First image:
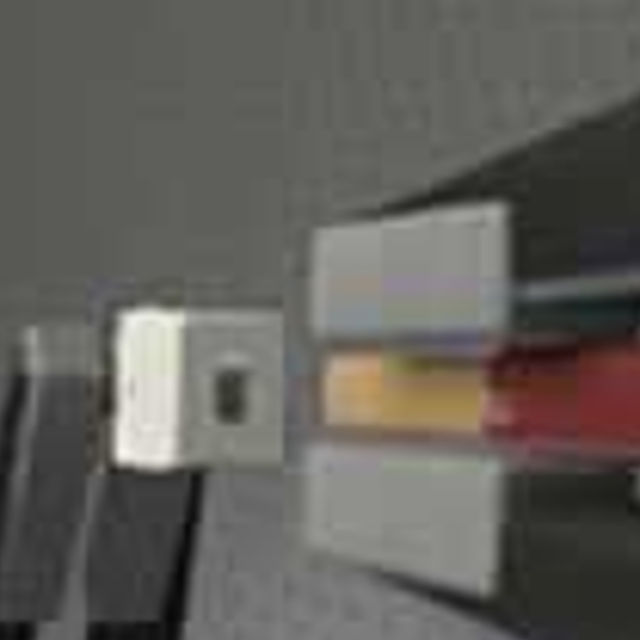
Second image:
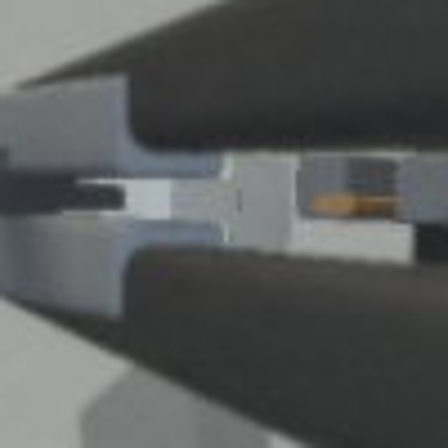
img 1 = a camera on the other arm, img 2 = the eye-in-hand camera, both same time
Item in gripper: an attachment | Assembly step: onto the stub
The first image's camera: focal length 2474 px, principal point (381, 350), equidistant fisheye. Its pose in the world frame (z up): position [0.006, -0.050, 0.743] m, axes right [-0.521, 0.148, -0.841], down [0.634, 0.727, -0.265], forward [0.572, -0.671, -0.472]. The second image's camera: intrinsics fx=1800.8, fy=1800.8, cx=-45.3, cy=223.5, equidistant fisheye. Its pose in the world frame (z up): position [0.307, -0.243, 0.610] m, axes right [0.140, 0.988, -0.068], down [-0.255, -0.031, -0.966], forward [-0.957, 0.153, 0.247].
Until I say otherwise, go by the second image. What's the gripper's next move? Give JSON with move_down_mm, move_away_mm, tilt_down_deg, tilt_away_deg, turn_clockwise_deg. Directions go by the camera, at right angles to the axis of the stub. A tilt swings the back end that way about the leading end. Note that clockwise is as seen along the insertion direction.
{"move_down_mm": 0.0, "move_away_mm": 0.1, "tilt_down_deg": 0, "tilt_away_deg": 0, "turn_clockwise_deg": 0}
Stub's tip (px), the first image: (340, 393)
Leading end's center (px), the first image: (231, 391)
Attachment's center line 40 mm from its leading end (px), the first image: (117, 386)
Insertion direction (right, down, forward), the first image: [0.33, -0.01, -0.94]
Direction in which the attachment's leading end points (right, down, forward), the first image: [0.33, 0.00, -0.94]
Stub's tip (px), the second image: (334, 204)
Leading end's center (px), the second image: (238, 201)
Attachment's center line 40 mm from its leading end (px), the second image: (46, 195)
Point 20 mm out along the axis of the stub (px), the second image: (267, 202)
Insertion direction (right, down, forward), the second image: [0.56, 0.00, 0.83]
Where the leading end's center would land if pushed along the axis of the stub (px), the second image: (334, 204)
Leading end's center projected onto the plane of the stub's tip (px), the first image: (340, 395)
